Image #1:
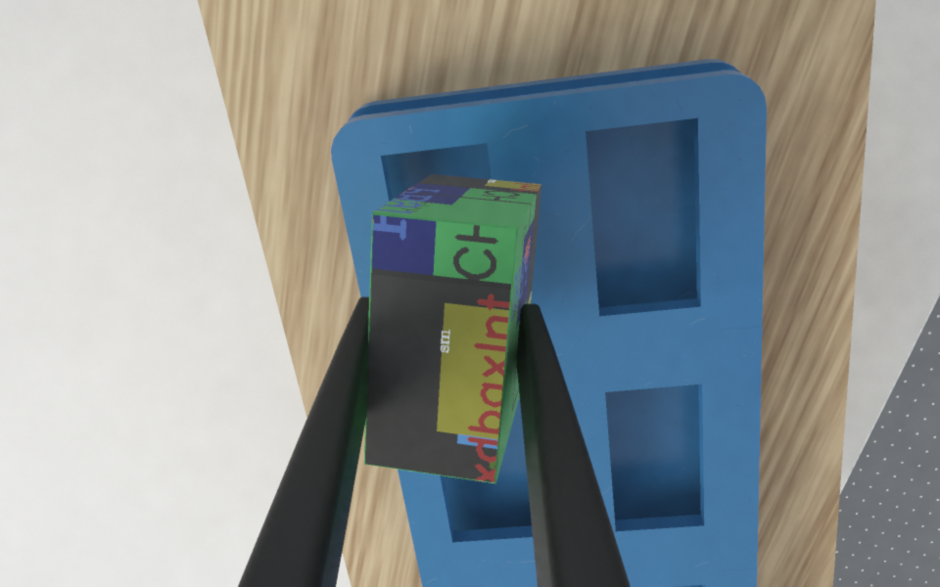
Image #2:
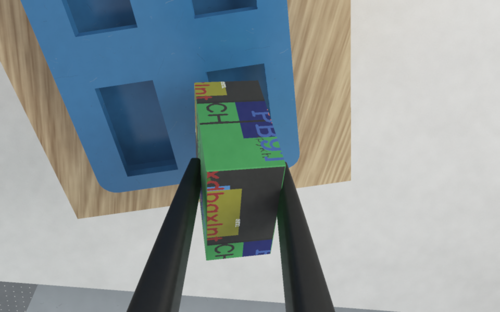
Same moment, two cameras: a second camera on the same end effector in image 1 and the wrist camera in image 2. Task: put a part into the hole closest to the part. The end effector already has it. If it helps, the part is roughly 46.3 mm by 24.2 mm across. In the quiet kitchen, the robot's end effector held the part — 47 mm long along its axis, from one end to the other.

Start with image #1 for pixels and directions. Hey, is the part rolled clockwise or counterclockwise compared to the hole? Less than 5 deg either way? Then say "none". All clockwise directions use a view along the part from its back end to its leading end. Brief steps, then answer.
Across its leading end, its midline runs from (426, 275) to (532, 287)
Matched to the hole, that would run from (426, 284) to (532, 277)
So it's rolled about 11° clockwise
Answer: Clockwise
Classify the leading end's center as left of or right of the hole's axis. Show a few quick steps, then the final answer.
Leading end at (478, 281), hole at (448, 243)
Gap along the axis ≈ 15.0 mm
Pushed straight in, it lands at (481, 255)
Its miss has a component of 34.7 px right
Scale that way ≈ 4.14 px/mm
Offset = 34.7 / 4.14 = 8.4 mm
Answer: Right
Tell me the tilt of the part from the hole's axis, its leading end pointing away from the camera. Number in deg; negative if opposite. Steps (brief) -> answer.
Leading end at (478, 281)
30 mm back along its center line: (454, 322)
If it were straight, that would be at (472, 345)
The difference has a component of 19.1 px closer to the camera
At about 4.6 px/mm, that's 19.1 / 4.6 = 4.2 mm
Its back end leans asin(4.2 / 30) = 8° that way, so its leading end points farther from the camera
Answer: 8
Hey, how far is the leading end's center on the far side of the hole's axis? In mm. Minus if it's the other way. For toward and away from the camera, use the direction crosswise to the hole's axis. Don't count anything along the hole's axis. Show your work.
Image #1: leading end at (478, 281), hole at (448, 243)
Image #2: leading end at (224, 128), hole at (242, 116)
Let g be the gap along the axis, d the offset away from image #1's camera, and s the offset to the right in image #1
s ≈ 8.4 mm
In image #1 it looks 6.8 mm out along the axis: 0.38 g + 0.92 d - 0.05 s = 6.8
In image #2 it looks 4.3 mm out along the axis: 0.48 g - 0.86 d - 0.19 s = 4.3
Solving: g = 15.1 mm, d = 1.6 mm
Answer: 1.6
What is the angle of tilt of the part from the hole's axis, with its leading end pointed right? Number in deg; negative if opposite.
8
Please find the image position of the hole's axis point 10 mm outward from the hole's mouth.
(444, 260)
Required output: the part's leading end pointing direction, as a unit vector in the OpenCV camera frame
[0.16, -0.28, 0.95]
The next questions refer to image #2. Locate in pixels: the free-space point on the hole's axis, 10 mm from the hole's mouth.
(243, 128)
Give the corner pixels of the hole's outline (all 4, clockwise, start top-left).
(205, 72), (264, 63), (275, 155), (224, 162)
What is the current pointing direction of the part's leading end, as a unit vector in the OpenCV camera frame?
[-0.17, -0.68, 0.72]
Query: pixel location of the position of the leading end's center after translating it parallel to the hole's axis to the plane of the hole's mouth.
(224, 111)
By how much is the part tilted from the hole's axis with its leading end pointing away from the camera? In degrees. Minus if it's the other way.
-9
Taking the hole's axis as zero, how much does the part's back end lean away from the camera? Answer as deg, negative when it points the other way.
9
